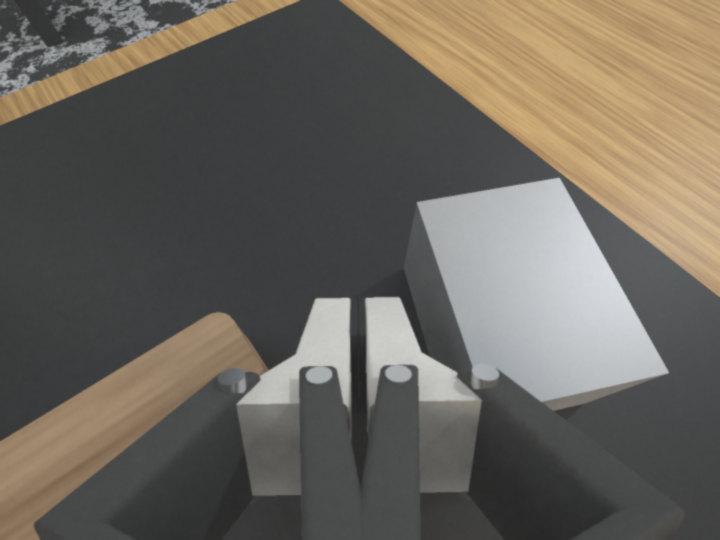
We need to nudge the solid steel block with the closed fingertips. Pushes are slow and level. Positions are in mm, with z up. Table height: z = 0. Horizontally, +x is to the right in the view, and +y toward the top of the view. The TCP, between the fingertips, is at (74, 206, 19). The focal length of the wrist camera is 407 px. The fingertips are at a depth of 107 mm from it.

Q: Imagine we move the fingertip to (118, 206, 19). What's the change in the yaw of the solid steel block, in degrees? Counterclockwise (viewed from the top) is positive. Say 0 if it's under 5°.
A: 37

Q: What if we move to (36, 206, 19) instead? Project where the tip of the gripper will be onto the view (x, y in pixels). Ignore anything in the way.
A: (210, 336)

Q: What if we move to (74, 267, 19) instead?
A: (358, 160)

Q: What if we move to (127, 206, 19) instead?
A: (557, 336)

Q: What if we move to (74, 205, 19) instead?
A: (358, 341)

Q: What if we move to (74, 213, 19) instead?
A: (358, 313)

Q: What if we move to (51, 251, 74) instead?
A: (235, 24)
